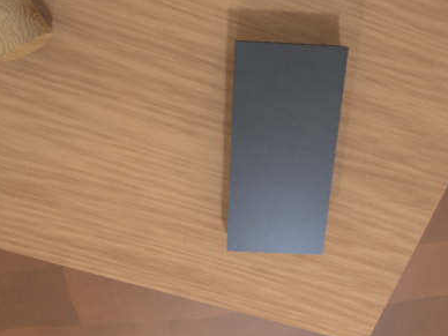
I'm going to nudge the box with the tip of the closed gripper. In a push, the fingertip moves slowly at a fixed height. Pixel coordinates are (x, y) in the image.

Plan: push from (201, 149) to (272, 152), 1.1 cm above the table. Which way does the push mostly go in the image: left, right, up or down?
right

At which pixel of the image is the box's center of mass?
(281, 152)

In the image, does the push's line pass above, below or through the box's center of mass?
Through it

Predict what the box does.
It slides along with almost no turn.
